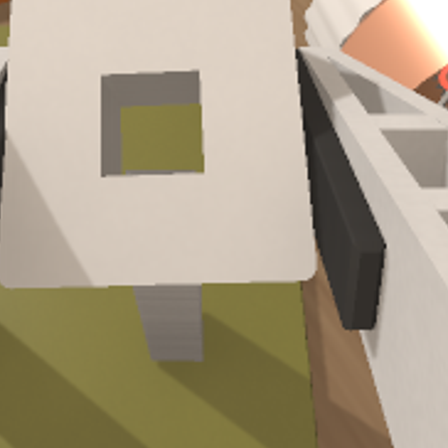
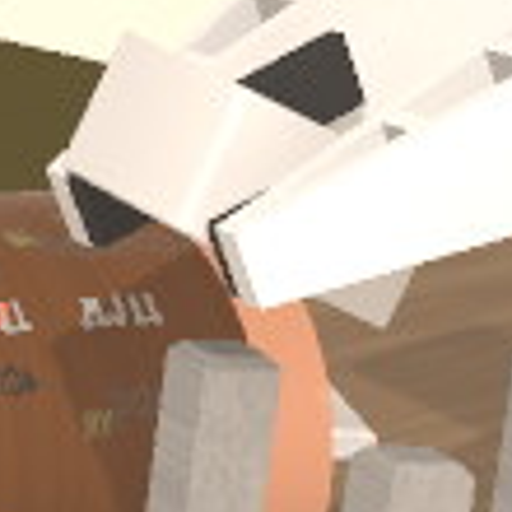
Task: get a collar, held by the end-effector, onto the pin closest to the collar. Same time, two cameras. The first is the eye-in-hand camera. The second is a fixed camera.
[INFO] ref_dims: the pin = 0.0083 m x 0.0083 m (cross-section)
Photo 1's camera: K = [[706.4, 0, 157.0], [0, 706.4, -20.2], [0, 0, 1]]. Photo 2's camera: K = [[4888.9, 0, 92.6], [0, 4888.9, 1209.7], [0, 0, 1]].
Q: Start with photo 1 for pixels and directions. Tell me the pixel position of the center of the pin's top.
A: (158, 199)
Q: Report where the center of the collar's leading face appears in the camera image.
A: (162, 146)
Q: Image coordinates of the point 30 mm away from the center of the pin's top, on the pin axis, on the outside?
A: (135, 36)
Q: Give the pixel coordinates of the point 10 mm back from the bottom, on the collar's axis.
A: (155, 130)
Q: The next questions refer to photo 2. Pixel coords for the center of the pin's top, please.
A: (226, 347)
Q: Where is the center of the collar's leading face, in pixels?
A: (221, 247)
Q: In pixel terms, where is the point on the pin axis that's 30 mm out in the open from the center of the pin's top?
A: (269, 29)
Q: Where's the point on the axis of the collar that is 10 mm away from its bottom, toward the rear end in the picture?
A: (268, 150)
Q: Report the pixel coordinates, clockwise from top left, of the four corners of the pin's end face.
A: (184, 339), (241, 340), (269, 356), (211, 355)
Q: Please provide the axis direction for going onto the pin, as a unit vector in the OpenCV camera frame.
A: [-0.12, 0.92, 0.38]
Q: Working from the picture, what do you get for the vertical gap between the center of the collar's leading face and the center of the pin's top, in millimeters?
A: 9.3
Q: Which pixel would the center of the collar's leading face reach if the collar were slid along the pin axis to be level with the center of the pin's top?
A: (208, 344)
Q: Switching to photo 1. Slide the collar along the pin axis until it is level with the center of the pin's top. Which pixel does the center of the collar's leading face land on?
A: (167, 187)
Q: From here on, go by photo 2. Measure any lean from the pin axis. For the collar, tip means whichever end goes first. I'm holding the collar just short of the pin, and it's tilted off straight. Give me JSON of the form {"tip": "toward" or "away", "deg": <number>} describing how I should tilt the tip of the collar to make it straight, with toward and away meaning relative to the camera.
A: {"tip": "away", "deg": 9.4}
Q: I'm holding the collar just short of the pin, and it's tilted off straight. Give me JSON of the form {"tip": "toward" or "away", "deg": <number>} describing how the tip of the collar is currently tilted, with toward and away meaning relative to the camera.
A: {"tip": "toward", "deg": 9.4}
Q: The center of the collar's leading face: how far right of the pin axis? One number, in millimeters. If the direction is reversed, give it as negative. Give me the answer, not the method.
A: -1.8
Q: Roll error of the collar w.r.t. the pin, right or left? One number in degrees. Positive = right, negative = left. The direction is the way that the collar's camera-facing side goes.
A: 1.8
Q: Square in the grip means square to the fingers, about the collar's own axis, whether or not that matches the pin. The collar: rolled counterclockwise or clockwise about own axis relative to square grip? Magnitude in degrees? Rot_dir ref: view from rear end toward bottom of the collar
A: 1.5 degrees counterclockwise
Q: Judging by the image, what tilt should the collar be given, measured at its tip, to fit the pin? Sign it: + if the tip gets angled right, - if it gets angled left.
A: 18.5°
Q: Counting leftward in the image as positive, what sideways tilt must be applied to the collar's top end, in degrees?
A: 18.5°
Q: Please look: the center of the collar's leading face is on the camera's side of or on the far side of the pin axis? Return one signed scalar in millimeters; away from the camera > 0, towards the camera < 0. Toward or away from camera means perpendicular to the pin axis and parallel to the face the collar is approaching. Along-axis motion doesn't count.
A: 0.2
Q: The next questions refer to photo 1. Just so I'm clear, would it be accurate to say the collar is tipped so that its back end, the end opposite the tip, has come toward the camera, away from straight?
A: Yes
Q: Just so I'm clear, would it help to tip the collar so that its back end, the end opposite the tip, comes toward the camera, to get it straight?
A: No
